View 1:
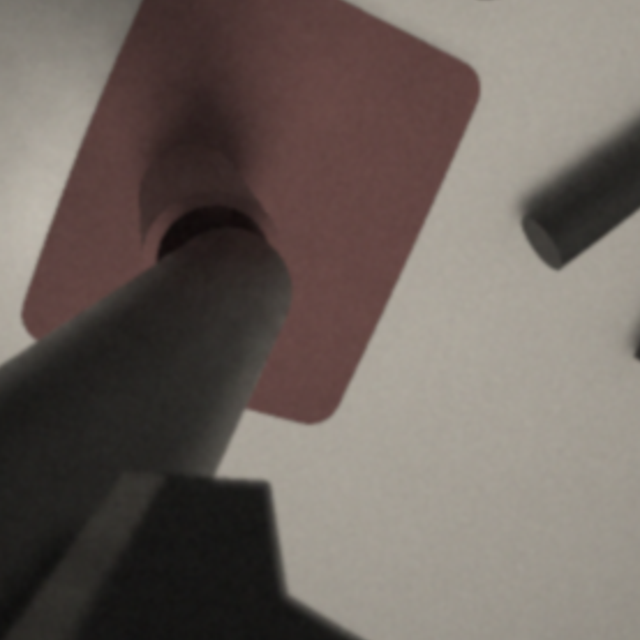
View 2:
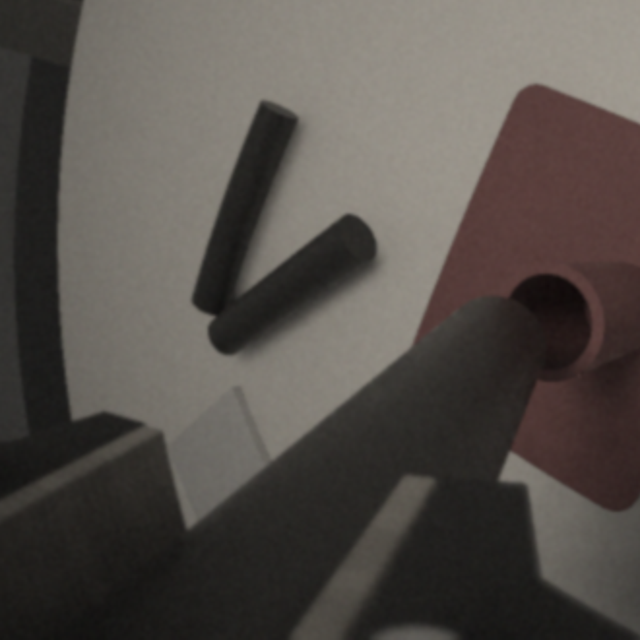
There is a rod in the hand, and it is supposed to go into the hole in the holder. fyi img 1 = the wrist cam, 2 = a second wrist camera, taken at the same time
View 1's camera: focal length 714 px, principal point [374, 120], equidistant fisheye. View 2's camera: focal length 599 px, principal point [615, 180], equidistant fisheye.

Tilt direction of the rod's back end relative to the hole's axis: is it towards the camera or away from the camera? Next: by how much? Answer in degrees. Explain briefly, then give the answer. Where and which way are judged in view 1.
Leading end at [230, 289]
50 mm back along its center line: [138, 396]
If it were straight, that would be at [297, 448]
The difference has a component of 88.1 px towards the camera
At about 7.94 px/mm, that's 88.1 / 7.94 = 11.1 mm
Its back end leans asin(11.1 / 50) = 13° that way, so its leading end points away from the camera
Answer: Towards, 13 degrees
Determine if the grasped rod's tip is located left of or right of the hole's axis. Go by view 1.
Right
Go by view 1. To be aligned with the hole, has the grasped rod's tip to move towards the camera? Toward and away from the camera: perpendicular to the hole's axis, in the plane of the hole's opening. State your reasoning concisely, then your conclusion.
View 1: leading end at [230, 289], hole at [214, 261]
View 2: leading end at [495, 346], hole at [546, 322]
Let g be the gap along the axis, d the offset away from view 1's camera, and s the offset to the right in view 1
s ≈ 1.1 mm
In view 1 it looks 5.4 mm out along the axis: 0.34 g + 0.94 d - 0.01 s = 5.4
In view 2 it looks 11.4 mm out along the axis: 0.44 g + 0.05 d + 0.9 s = 11.4
Solving: g = 24.0 mm, d = -2.9 mm
Answer: No
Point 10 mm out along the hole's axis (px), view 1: [220, 278]
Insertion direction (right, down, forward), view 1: [-0.33, -0.13, 0.94]
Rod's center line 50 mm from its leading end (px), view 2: [420, 448]
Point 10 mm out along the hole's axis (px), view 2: [527, 325]
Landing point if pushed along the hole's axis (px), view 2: [545, 334]
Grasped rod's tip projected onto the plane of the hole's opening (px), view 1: [214, 247]
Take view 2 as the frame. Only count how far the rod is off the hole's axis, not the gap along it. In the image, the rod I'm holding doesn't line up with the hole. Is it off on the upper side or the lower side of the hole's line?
lower
